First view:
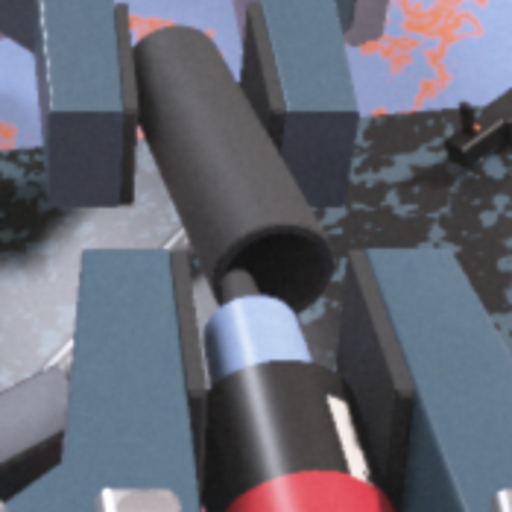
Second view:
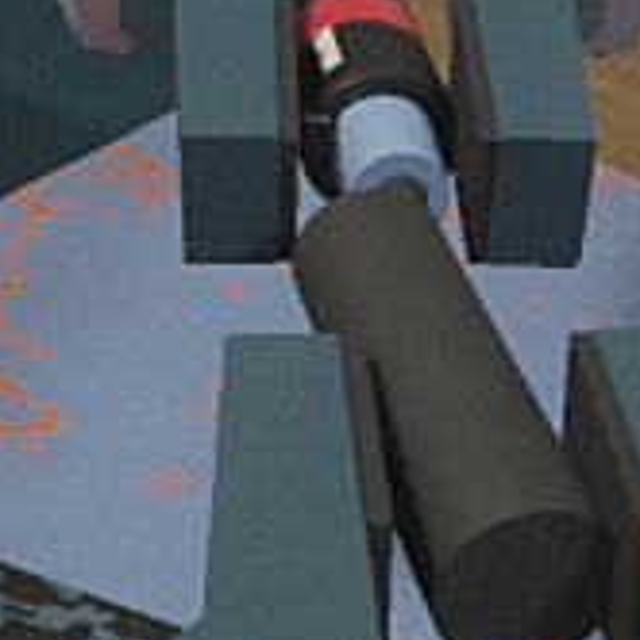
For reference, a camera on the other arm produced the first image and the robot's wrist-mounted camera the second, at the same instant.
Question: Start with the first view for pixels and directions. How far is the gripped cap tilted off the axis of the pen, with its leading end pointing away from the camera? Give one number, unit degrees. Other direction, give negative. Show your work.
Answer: Leading end at [274, 275]
50 mm back along its center line: [171, 72]
If it were straight, that would be at [209, 55]
The difference has a component of 4.5 px farther from the camera
At about 5.72 px/mm, that's 4.5 / 5.72 = 0.8 mm
Its tail end leans asin(0.8 / 50) = 1° that way, so its leading end points closer to the camera
=> -1
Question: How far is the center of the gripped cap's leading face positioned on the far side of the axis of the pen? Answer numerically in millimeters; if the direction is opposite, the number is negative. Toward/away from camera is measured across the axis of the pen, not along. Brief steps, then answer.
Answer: The first view: leading end at [274, 275], pen at [236, 282]
The second view: leading end at [366, 254], pen at [413, 239]
Let g be the gap along the axis, d the offset away from the first view's camera, and s the offset to the right in the first view
s ≈ 4.5 mm
In the first view it looks -0.4 mm out along the axis: 0.67 g - 0.75 d + 0.01 s = -0.4
In the second view it looks -0.1 mm out along the axis: 0.49 g + 0.71 d - 0.51 s = -0.1
Solving: g = 1.6 mm, d = 2.0 mm
=> 2.0
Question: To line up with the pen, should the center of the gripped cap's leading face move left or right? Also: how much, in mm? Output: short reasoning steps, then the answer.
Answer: Leading end at [274, 275], pen at [236, 282]
Gap along the axis ≈ 1.6 mm
Pushed straight on, it lands at [277, 284]
Its miss has a component of 38.4 px right
Scale that way ≈ 8.56 px/mm
Offset = 38.4 / 8.56 = 4.5 mm
=> left, 4.5 mm
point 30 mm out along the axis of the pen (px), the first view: [198, 136]
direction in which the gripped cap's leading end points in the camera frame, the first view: [0.19, 0.53, -0.83]
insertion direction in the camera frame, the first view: [0.08, 0.58, -0.81]
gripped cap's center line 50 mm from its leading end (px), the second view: [527, 588]
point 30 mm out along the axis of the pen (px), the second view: [469, 403]
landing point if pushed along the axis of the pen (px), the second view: [364, 246]
